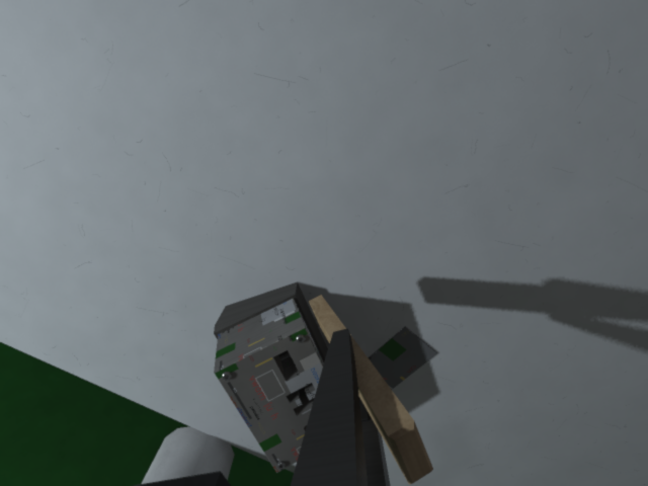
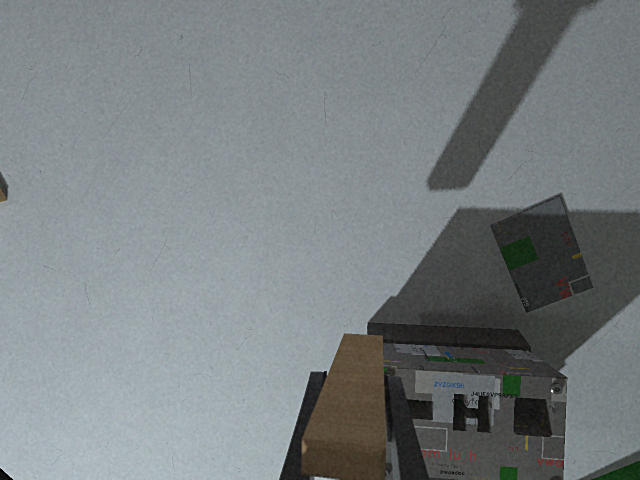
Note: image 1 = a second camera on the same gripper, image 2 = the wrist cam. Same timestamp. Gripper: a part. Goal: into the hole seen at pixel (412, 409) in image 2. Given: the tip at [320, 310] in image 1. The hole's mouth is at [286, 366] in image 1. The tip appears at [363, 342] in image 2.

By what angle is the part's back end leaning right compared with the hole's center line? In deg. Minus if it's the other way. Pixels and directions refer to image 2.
-3
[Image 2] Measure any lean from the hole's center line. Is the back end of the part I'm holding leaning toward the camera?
Yes.
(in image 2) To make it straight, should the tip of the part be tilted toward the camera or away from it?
The tip should be tilted 2° toward the camera.
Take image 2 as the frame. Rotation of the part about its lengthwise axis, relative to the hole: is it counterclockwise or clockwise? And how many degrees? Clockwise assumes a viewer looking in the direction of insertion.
0 deg
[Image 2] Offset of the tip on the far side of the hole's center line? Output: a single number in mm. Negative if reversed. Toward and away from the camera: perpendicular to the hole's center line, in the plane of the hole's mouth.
-38.7
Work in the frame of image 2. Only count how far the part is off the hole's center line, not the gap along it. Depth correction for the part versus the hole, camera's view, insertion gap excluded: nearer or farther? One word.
farther
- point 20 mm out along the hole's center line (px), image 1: [291, 387]
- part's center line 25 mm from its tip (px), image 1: [331, 328]
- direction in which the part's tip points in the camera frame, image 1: [-0.25, -0.17, 0.95]
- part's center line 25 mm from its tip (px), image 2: [360, 356]
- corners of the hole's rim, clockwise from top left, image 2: [392, 398], [433, 401], [432, 420], [392, 417]
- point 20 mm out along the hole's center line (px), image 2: [419, 429]
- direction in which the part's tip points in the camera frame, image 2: [0.15, 0.01, 0.99]
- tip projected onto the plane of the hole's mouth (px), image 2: [362, 341]
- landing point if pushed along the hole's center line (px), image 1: [319, 309]
